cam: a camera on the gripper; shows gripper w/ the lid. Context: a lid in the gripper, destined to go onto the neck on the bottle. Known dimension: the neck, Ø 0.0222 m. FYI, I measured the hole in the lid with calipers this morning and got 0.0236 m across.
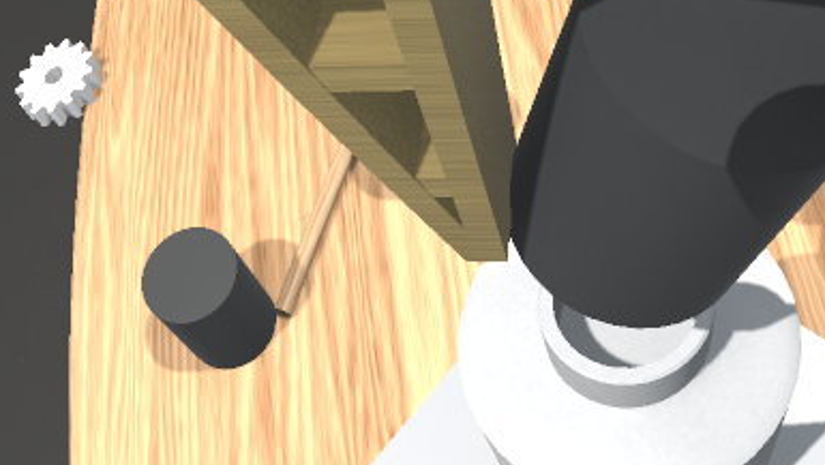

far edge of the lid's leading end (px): [621, 105]
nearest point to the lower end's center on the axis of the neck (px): [619, 212]
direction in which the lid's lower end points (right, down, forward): [-0.32, 0.47, 0.83]
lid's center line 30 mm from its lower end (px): [729, 44]

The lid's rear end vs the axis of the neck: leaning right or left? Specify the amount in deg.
right, 18°
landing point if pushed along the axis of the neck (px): [632, 298]
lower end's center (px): [627, 211]
